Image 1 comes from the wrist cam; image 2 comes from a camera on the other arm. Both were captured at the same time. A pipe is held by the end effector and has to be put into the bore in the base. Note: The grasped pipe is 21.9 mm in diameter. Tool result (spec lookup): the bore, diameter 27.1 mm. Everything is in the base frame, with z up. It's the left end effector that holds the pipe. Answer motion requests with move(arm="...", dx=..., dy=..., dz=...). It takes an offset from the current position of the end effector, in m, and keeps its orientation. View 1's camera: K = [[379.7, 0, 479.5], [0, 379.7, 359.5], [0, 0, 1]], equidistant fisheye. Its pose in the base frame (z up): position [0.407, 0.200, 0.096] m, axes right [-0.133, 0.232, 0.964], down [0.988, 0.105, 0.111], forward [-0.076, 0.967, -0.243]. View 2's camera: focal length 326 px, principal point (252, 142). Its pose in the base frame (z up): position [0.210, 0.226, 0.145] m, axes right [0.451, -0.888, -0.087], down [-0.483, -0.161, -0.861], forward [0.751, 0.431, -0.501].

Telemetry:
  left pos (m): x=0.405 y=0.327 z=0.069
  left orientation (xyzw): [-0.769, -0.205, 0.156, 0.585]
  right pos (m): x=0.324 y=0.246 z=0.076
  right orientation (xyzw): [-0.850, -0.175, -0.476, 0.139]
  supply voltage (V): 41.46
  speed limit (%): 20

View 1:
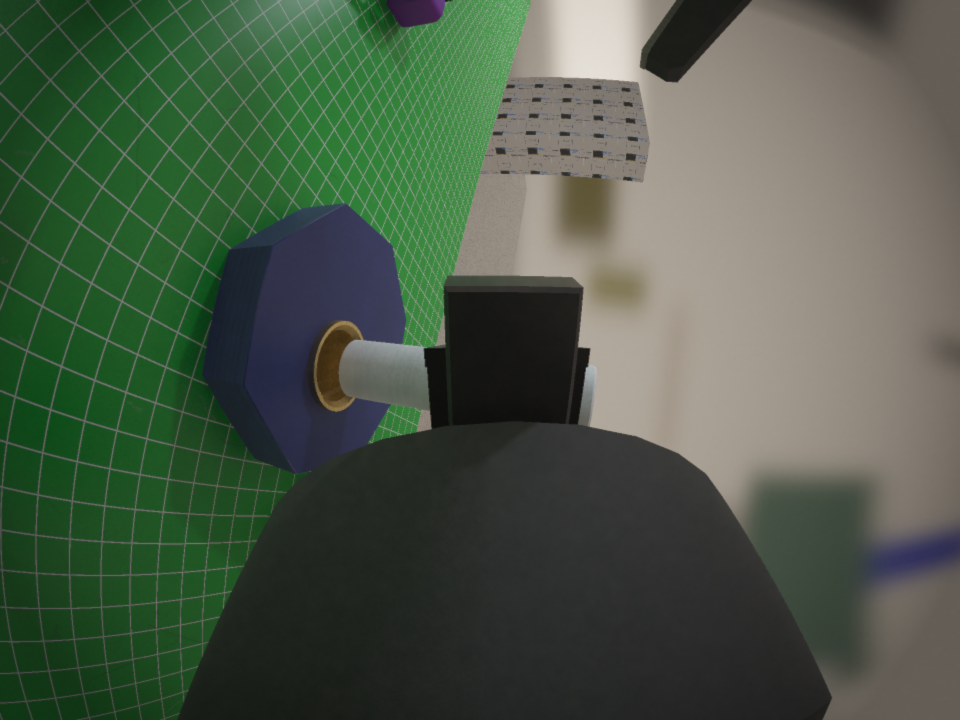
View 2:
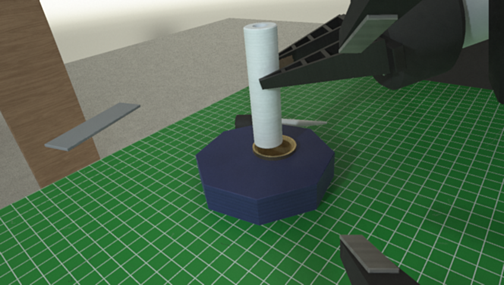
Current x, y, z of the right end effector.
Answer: x=0.324 y=0.246 z=0.076
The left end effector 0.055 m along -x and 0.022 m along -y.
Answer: move(arm="left", dx=-0.055, dy=-0.022, dz=0.000)
